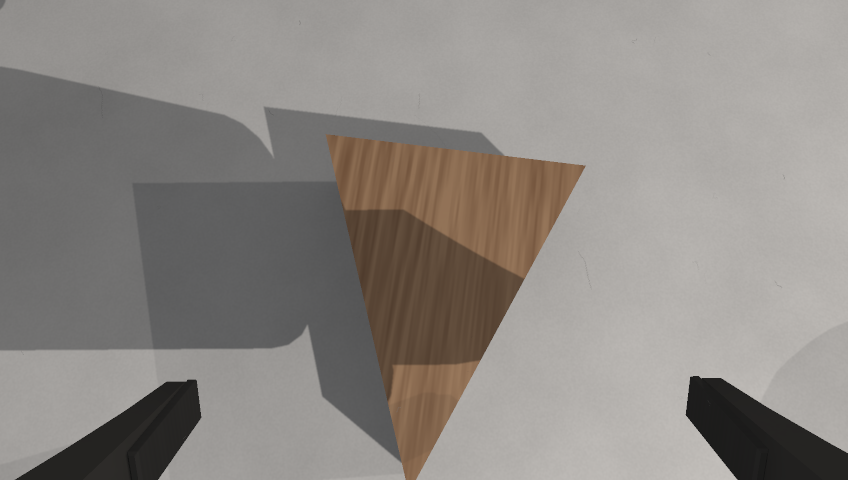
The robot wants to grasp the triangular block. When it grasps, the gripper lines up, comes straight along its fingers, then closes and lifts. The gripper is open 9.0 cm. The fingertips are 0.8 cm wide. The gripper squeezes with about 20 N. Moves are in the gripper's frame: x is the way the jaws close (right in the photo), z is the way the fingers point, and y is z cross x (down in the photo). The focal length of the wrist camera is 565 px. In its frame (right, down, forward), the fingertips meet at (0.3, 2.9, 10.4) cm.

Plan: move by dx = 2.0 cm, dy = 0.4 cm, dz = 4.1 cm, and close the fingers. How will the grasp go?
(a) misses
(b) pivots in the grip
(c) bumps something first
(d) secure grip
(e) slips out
d
